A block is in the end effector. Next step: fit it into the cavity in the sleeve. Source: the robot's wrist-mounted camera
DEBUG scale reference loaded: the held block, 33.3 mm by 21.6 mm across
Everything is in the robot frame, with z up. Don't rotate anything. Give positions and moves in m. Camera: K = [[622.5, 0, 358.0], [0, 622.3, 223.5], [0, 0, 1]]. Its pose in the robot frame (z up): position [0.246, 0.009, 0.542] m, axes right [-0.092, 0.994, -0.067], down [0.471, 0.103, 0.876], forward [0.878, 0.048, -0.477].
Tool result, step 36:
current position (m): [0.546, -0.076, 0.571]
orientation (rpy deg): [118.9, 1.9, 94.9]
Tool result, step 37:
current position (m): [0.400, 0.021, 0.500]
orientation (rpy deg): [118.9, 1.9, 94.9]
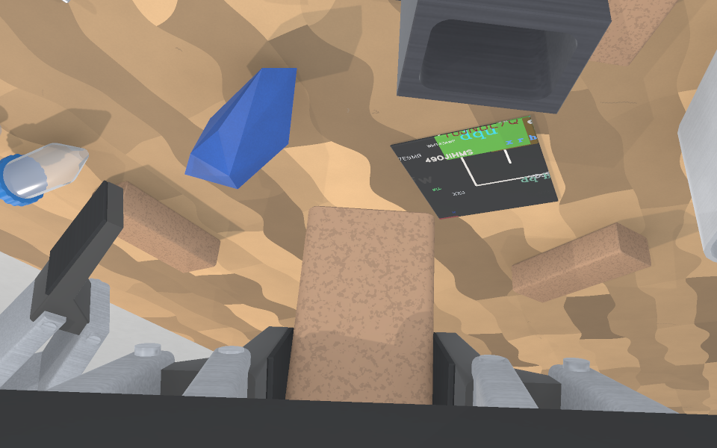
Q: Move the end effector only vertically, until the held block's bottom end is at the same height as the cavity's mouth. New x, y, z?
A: [0.400, 0.021, 0.460]
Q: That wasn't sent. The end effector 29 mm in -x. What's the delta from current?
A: [-0.029, 0.000, 0.000]
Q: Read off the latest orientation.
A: [118.9, 1.9, 94.9]
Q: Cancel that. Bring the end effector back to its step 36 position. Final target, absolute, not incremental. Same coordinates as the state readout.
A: [0.546, -0.076, 0.571]
